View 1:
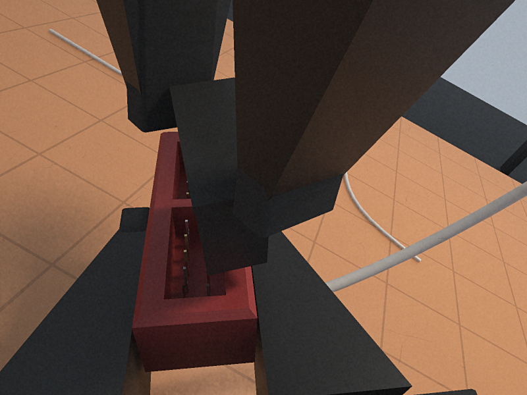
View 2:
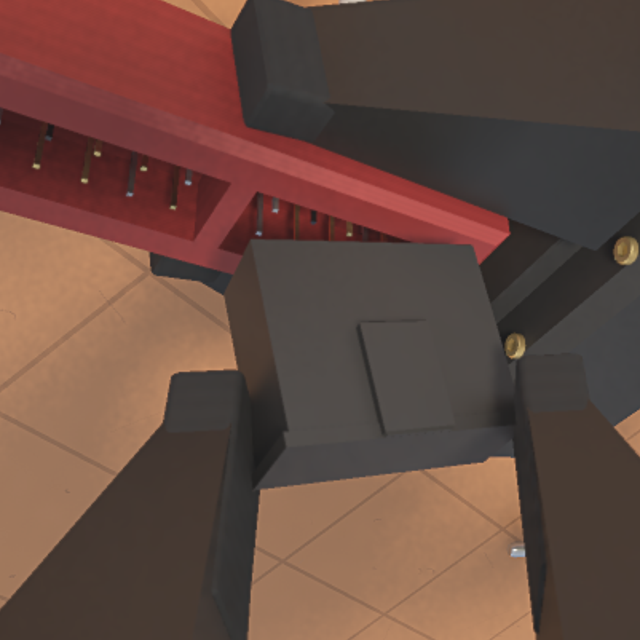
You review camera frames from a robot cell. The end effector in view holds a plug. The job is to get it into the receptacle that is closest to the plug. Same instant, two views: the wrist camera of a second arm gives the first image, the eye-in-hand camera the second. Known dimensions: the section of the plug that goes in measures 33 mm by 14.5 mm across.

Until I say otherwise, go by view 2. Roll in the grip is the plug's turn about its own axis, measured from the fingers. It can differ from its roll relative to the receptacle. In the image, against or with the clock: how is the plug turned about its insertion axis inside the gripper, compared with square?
with the clock
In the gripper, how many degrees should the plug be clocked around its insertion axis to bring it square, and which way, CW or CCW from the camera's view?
25° CCW
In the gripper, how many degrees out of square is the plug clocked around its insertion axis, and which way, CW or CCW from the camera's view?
25° CW
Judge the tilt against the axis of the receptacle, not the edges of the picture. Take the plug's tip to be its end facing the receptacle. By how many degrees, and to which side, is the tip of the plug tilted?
10° to the left
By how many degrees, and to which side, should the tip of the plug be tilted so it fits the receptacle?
10° to the right
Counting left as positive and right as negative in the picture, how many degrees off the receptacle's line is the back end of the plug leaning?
-10°
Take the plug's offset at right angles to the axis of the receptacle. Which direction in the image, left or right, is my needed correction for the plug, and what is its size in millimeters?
Left, 1.5 mm
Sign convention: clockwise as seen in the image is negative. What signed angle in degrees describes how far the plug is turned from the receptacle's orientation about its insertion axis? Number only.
8
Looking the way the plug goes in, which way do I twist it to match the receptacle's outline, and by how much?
Clockwise, 8°
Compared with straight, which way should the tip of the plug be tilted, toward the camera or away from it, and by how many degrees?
Away from the camera, 8°
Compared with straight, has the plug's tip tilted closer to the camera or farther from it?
Closer to the camera.
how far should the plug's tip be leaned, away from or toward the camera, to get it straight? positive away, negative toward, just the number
+8°
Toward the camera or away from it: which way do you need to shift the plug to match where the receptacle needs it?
Away
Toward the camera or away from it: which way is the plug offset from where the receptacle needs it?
Toward
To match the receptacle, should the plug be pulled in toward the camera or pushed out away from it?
Pushed out
